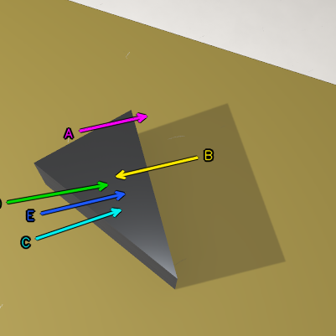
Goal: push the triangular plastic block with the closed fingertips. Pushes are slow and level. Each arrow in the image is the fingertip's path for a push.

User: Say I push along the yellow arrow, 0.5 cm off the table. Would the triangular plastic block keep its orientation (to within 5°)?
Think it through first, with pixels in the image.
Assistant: The push goes from [197, 157] to [117, 176].
In the image, it goes mostly left.
The center of mass is at [114, 190]. Projected to the push's height, it's at [116, 197].
The push's line passes above the center of mass.
Pushing left, above the center of mass, turns it counterclockwise.
Answer: No.
